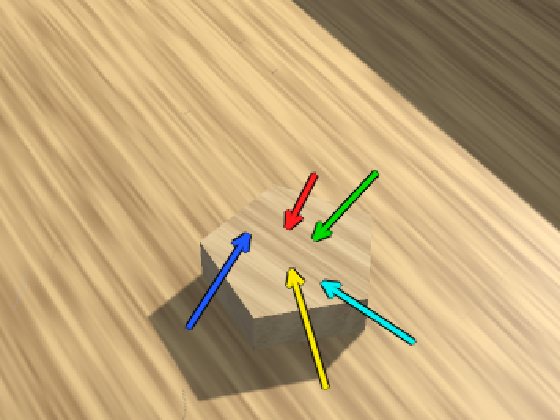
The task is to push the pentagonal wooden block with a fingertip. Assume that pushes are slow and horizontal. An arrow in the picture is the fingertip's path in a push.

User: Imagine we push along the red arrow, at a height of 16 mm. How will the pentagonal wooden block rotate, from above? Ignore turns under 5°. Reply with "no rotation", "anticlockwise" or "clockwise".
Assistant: anticlockwise

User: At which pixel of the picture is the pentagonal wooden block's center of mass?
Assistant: (293, 265)

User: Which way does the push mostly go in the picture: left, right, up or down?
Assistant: down

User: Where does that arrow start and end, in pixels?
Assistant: From (314, 175) to (288, 226)
